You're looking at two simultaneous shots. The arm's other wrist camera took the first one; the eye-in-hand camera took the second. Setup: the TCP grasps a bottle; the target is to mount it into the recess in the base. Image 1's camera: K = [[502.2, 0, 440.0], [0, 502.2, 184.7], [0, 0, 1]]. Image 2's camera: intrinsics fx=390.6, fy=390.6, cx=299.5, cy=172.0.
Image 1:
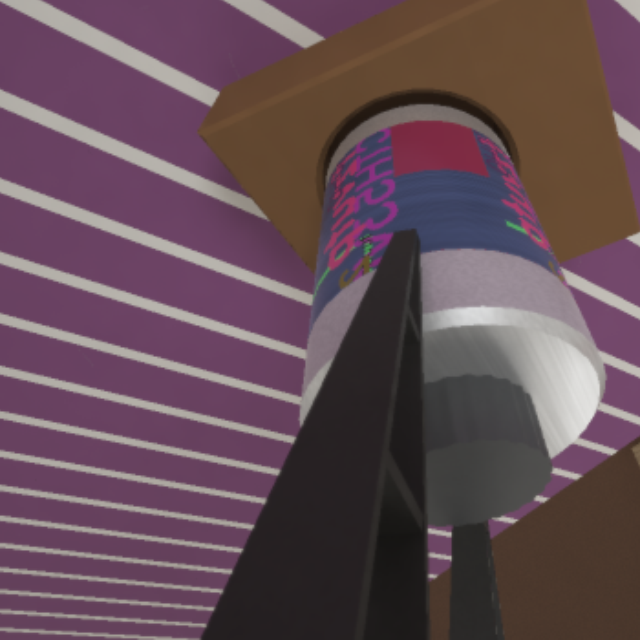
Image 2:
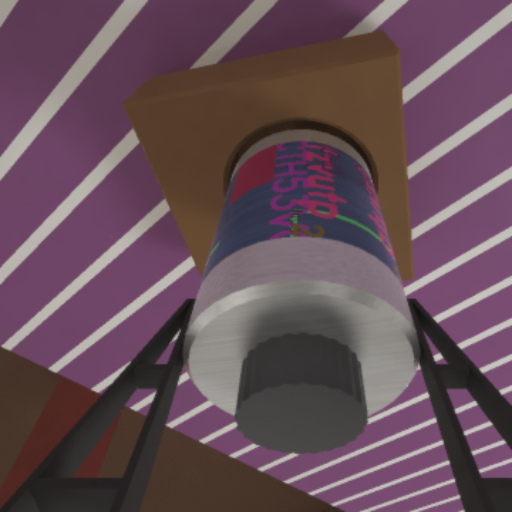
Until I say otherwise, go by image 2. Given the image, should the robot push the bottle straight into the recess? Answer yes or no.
Yes. It's lined up and straight, so push it straight in.
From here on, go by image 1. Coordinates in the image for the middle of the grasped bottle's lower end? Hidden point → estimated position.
(420, 186)
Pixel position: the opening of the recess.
(420, 184)
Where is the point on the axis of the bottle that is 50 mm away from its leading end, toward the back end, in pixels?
(438, 299)
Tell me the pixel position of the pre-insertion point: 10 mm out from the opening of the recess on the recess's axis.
(423, 201)
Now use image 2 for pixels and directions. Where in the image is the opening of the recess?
(300, 189)
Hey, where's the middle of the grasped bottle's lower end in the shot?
(301, 191)
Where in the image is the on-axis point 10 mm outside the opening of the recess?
(300, 202)
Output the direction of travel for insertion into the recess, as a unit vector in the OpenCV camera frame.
[0.00, -0.51, 0.86]
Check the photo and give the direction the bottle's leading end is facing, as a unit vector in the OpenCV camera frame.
[0.00, -0.52, 0.86]
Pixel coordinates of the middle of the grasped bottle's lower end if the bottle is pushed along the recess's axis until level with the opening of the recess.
(301, 189)
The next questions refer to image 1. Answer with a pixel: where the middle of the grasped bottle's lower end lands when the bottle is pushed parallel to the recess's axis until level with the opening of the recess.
(420, 183)
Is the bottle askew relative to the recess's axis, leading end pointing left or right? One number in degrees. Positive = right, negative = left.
0
